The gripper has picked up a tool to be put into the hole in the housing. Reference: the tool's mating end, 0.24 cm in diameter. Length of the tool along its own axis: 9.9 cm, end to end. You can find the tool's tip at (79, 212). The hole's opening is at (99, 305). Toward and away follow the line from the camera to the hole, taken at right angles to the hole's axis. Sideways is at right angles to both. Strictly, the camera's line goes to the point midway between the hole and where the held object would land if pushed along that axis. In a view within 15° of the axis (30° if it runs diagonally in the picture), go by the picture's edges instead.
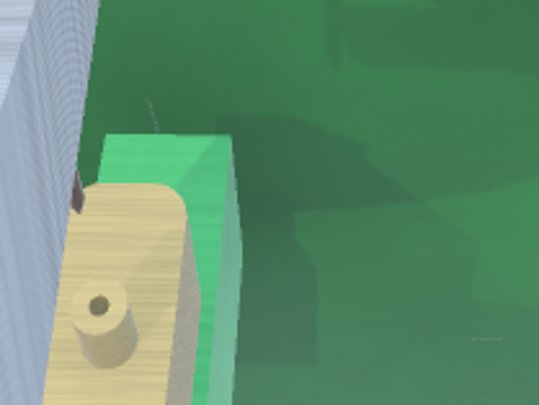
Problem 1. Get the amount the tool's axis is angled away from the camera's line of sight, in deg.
31

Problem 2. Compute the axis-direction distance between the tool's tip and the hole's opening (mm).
21

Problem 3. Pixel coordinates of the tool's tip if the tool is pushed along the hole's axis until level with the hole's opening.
(102, 287)

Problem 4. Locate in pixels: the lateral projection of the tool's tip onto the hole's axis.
(75, 232)

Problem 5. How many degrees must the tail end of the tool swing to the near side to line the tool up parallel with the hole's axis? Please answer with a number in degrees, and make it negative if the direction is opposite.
1

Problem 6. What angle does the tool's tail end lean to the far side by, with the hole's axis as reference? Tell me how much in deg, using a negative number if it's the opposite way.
1
